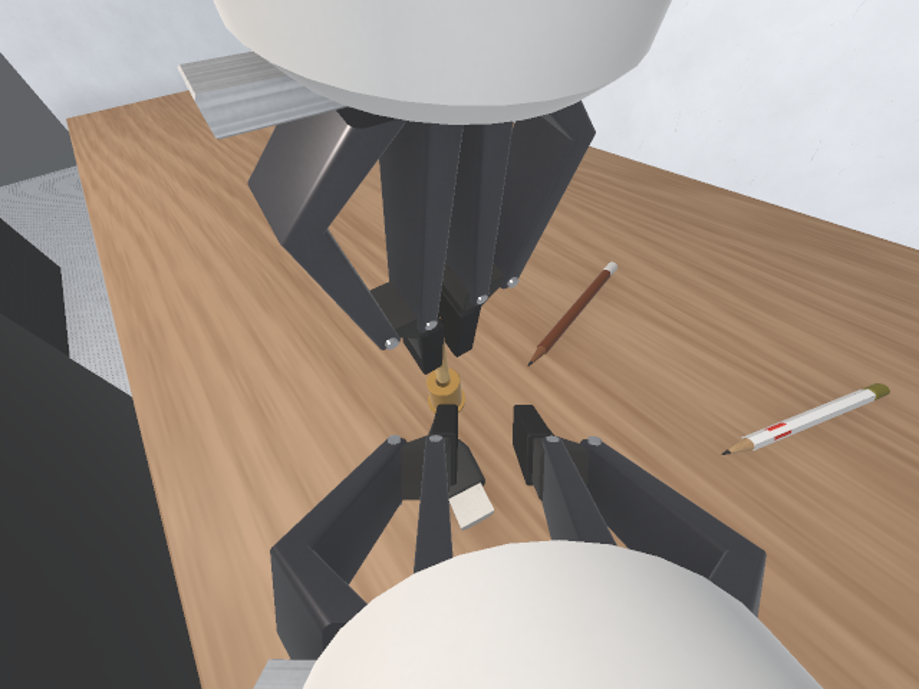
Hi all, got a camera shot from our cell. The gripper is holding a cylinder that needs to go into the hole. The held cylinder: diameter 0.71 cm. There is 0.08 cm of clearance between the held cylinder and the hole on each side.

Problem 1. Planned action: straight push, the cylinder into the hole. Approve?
Yes. It's lined up and straight, so slide it straight in.
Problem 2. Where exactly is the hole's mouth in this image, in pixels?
(443, 380)
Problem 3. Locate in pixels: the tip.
(443, 378)
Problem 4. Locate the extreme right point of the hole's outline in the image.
(450, 379)
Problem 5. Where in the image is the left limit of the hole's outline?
(435, 382)
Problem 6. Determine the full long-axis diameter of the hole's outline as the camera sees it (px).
15
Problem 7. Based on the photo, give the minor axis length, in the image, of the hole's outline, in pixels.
13
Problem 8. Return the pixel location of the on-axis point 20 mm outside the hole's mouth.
(439, 359)
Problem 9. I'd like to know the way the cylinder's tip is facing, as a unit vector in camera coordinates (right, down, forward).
[0.05, 0.63, 0.78]
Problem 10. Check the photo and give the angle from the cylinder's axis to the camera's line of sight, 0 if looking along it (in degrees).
34
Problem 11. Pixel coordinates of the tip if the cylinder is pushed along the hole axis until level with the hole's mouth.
(443, 380)
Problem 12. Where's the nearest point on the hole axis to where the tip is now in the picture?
(442, 378)
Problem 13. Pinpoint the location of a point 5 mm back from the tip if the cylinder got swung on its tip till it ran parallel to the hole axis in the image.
(442, 373)
